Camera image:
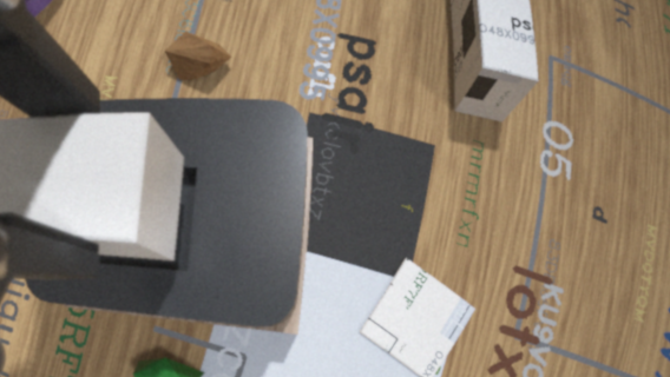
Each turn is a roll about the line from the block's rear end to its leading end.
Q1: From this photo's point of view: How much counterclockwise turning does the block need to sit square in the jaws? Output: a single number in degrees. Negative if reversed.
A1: 7

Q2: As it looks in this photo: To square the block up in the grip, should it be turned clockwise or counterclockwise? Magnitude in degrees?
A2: 7° counterclockwise

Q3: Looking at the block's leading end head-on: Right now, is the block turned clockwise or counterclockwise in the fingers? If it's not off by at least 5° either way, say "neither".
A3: counterclockwise

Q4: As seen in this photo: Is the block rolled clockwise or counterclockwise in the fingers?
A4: clockwise
